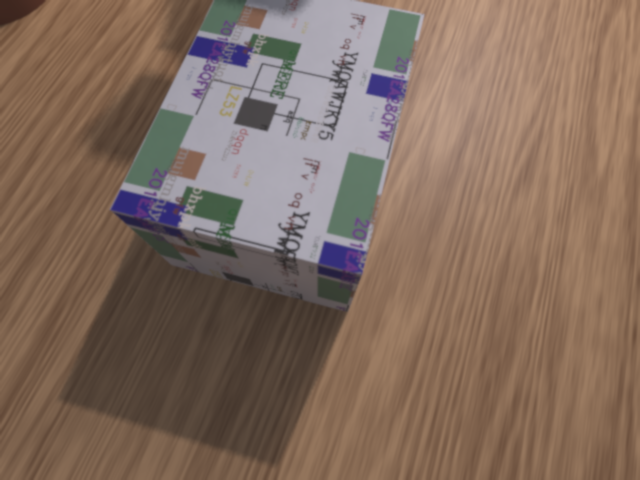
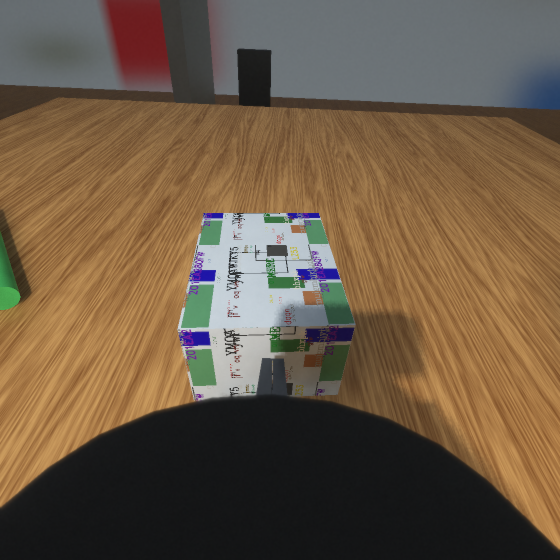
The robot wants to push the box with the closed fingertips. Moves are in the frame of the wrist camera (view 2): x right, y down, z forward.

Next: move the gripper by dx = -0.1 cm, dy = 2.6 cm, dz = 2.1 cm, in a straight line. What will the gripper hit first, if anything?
Nothing

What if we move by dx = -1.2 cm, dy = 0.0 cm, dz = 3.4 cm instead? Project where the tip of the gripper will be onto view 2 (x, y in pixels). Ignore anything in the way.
(252, 361)

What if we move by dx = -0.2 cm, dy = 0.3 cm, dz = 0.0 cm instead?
(268, 385)

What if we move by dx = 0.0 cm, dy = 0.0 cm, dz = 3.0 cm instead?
(273, 363)

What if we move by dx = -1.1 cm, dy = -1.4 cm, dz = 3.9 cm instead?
(255, 335)

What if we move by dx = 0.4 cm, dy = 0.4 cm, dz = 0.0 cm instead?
(281, 388)

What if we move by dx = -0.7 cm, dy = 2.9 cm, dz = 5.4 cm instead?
(263, 400)

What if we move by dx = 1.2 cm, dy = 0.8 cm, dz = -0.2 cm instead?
(298, 397)

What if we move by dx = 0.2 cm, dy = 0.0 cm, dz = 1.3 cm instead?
(277, 371)
